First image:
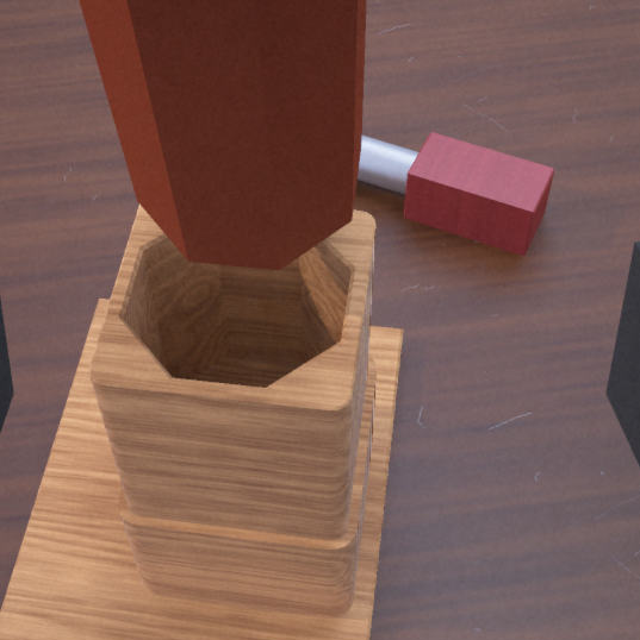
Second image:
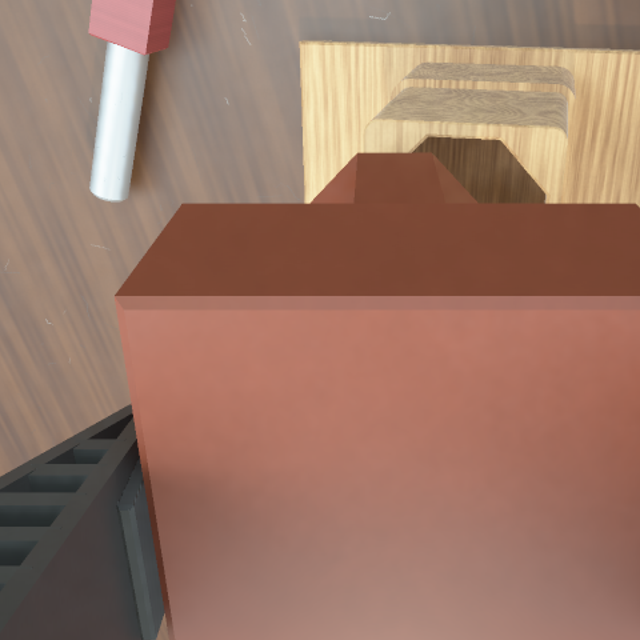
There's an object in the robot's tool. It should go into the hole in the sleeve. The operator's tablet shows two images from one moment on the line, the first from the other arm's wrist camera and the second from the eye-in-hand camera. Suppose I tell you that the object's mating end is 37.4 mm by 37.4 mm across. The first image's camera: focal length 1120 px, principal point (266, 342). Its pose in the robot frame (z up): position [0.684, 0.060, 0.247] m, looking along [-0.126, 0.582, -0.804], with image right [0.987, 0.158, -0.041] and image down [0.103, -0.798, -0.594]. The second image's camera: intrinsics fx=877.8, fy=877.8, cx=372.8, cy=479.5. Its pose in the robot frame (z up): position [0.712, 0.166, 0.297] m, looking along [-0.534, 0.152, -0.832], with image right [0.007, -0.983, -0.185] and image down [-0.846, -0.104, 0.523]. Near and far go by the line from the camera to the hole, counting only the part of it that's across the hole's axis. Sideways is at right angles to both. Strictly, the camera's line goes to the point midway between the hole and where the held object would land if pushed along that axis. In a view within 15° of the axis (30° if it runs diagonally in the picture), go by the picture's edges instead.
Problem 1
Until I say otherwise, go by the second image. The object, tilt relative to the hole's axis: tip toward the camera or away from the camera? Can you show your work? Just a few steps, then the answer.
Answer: Tip at (393, 239)
50 mm back along its center line: (399, 322)
If it were straight, that would be at (346, 324)
The difference has a component of 22.2 px toward the camera
At about 5.3 px/mm, that's 22.2 / 5.3 = 4.2 mm
Its tail end leans asin(4.2 / 50) = 5° that way, so its tip points away from the camera
Final answer: away
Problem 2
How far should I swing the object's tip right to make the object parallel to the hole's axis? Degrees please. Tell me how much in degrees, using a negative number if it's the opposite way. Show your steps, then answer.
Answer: Tip at (393, 239)
50 mm back along its center line: (399, 322)
If it were straight, that would be at (346, 324)
The difference has a component of 47.5 px right
At about 5.76 px/mm, that's 47.5 / 5.76 = 8.2 mm
Its tail end leans asin(8.2 / 50) = 9° that way, so its tip points left
Final answer: 9
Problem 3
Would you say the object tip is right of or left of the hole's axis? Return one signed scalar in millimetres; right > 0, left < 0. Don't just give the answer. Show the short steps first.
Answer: Tip at (393, 239), hole at (458, 226)
Gap along the axis ≈ 16.4 mm
Pushed straight in, it lands at (404, 219)
Its miss has a component of 51.8 px left
Scale that way ≈ 4.23 px/mm
Offset = 51.8 / 4.23 = 12.2 mm
Final answer: -12.2
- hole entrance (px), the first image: (238, 291)
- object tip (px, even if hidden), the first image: (250, 177)
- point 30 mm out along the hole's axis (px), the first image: (226, 173)
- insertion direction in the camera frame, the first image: [0.04, 0.59, 0.80]
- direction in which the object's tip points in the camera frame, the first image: [0.05, 0.43, 0.90]
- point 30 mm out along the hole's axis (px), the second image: (443, 267)
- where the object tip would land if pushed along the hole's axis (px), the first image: (255, 239)
